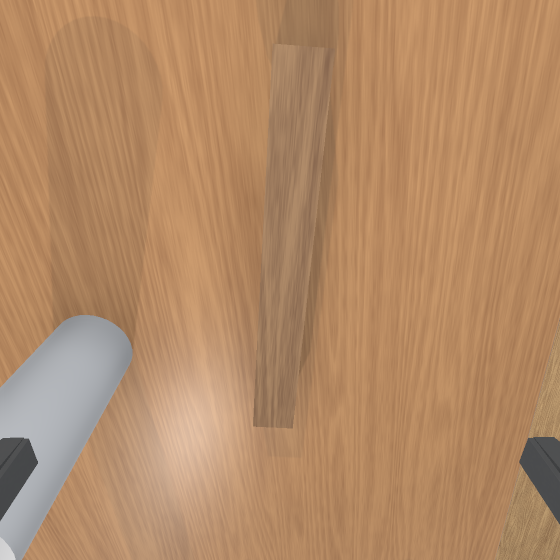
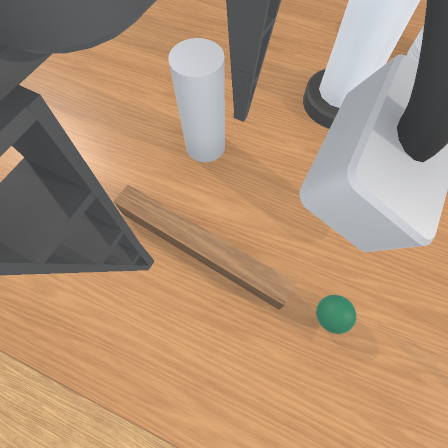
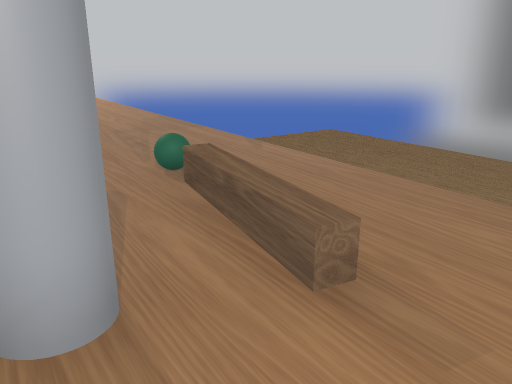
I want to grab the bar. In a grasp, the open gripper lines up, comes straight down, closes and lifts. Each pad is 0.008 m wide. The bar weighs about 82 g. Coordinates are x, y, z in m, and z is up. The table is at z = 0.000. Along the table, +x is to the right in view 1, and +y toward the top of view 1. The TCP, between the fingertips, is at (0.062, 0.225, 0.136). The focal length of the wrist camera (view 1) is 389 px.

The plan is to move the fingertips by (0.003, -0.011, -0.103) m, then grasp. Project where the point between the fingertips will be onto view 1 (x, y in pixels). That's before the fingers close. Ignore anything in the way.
(285, 286)

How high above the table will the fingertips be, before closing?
0.033 m

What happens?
The fingers miss it, and close on air.

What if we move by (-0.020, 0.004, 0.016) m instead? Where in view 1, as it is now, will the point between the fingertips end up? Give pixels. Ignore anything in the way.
(170, 504)

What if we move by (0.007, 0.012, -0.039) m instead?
(300, 314)

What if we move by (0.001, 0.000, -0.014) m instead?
(281, 405)

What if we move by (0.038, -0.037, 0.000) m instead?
(421, 550)

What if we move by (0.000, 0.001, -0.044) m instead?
(278, 335)

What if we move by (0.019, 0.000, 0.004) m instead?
(368, 465)

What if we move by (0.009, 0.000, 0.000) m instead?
(320, 450)
